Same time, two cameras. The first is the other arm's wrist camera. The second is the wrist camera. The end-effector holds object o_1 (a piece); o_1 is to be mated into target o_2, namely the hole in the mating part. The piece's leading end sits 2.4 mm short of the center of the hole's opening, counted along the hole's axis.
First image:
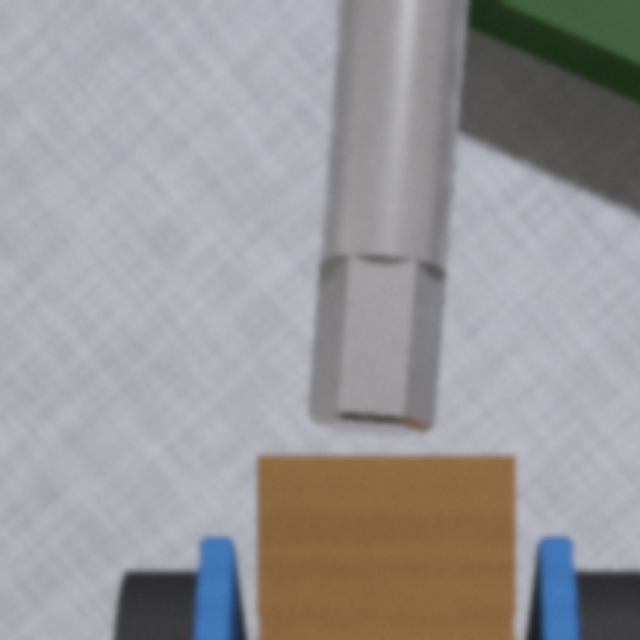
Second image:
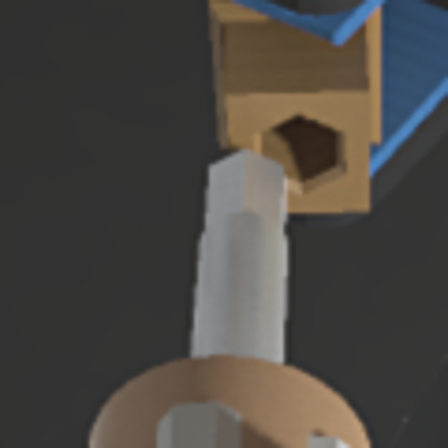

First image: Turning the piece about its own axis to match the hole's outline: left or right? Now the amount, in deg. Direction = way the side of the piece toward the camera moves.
0 degrees
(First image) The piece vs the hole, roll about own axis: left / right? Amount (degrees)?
0 degrees
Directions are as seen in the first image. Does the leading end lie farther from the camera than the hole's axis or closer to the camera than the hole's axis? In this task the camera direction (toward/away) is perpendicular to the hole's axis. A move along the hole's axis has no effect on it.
Farther
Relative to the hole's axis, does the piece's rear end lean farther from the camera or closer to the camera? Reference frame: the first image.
Farther
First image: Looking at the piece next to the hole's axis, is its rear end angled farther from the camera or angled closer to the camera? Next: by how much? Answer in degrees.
Farther, 2 degrees
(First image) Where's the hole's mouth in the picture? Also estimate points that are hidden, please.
(386, 461)
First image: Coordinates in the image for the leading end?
(370, 428)
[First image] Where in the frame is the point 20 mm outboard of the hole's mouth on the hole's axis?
(386, 121)
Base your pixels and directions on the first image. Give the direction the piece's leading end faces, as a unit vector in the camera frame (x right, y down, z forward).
[-0.08, 1.00, 0.04]
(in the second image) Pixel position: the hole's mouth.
(300, 154)
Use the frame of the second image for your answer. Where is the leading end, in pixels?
(248, 180)
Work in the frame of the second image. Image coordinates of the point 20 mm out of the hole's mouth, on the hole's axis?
(304, 302)
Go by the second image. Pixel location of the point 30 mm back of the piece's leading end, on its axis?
(234, 393)
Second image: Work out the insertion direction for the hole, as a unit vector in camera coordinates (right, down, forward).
[-0.04, -0.82, 0.58]
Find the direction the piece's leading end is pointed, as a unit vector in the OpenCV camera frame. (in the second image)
[0.00, -0.77, 0.64]
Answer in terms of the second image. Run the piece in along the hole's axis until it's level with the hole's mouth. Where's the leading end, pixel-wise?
(248, 164)
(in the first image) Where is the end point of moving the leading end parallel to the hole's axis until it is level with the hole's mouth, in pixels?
(370, 466)
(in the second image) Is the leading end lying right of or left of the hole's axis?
Left
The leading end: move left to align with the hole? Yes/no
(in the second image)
No
